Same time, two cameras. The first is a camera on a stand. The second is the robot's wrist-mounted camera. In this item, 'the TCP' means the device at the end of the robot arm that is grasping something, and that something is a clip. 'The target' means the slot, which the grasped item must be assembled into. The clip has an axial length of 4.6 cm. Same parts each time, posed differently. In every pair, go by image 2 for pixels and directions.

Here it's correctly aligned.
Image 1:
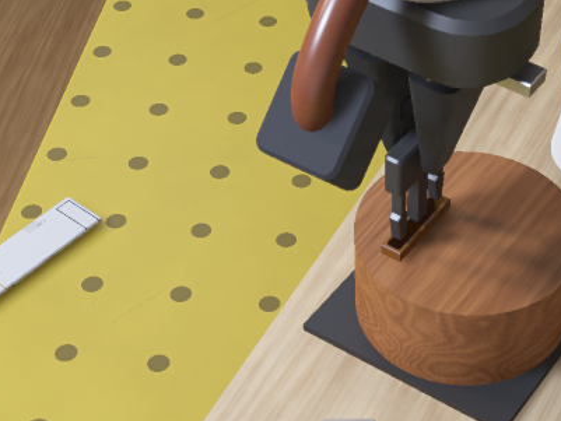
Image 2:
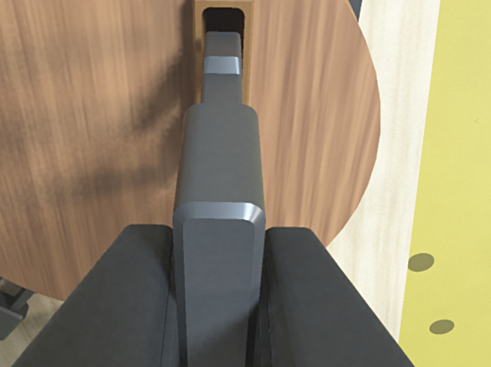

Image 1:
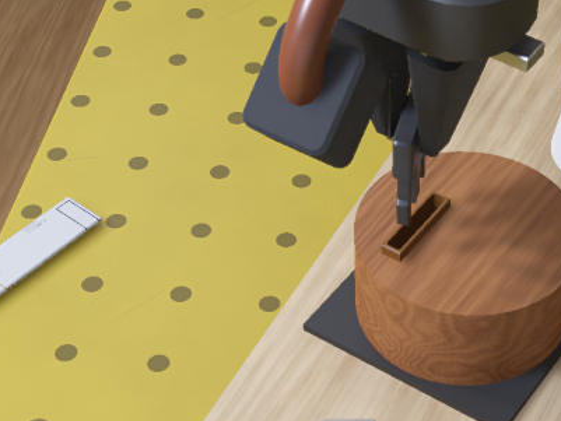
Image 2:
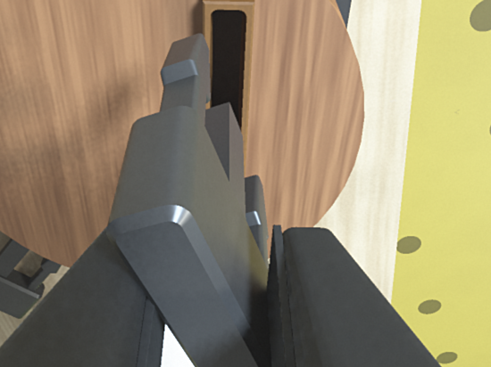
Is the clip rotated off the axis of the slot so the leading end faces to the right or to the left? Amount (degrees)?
0 degrees

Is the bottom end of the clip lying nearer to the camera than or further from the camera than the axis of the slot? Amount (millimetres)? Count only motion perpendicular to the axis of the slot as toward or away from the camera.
Nearer, 6.4 mm

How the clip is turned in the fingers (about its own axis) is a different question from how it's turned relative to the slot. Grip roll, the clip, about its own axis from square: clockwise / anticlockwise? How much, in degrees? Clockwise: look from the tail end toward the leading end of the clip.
Anticlockwise, 21 degrees
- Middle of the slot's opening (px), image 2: [226, 99]
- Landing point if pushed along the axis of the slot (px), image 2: [222, 70]

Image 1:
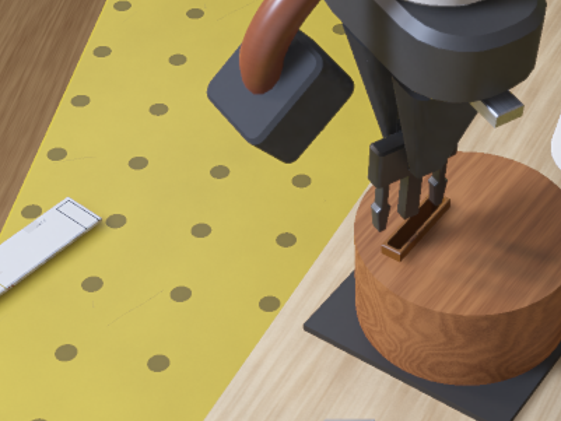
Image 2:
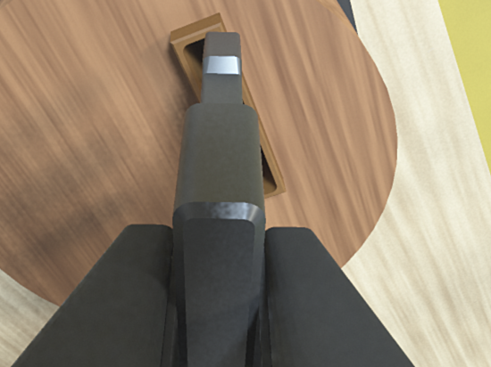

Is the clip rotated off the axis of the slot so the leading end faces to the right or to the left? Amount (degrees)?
Right, 4 degrees

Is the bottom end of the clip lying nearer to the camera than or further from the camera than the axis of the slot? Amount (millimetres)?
Nearer, 7.6 mm

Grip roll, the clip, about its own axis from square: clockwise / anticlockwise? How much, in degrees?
0 degrees
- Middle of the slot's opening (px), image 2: [234, 125]
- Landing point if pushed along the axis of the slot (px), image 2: [217, 91]

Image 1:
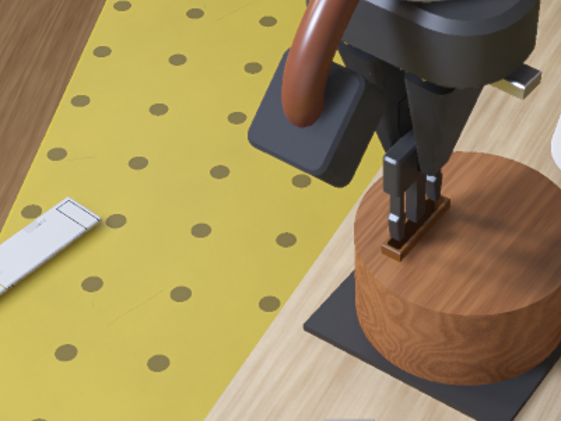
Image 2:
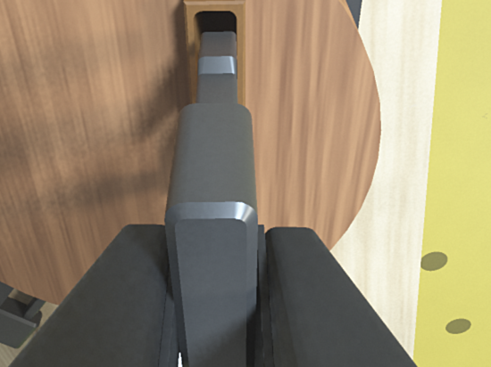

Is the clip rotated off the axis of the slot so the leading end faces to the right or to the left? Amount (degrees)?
0 degrees

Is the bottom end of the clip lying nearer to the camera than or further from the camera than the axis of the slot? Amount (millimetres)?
Nearer, 0.3 mm

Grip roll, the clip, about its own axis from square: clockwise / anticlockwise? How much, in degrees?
Anticlockwise, 2 degrees
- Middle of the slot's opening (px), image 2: [218, 115]
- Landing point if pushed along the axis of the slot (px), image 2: [221, 114]

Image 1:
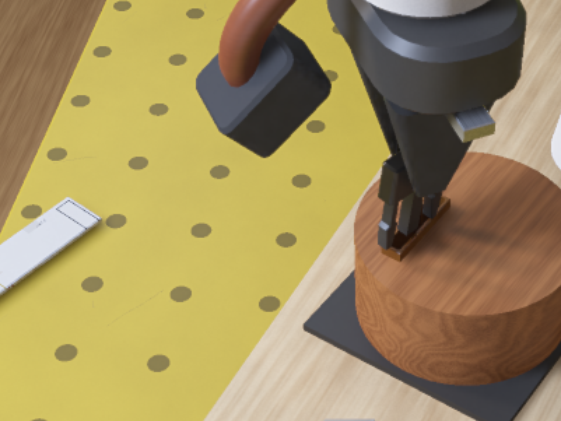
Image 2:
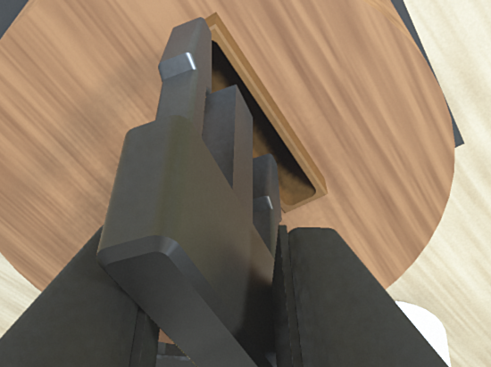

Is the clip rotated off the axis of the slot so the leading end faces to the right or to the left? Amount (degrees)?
Right, 2 degrees

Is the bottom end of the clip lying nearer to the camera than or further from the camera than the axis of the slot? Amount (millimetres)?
Nearer, 6.6 mm

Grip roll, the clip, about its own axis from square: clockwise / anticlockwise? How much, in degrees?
Anticlockwise, 25 degrees
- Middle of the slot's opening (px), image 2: [254, 131]
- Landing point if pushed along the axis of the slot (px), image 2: [229, 99]
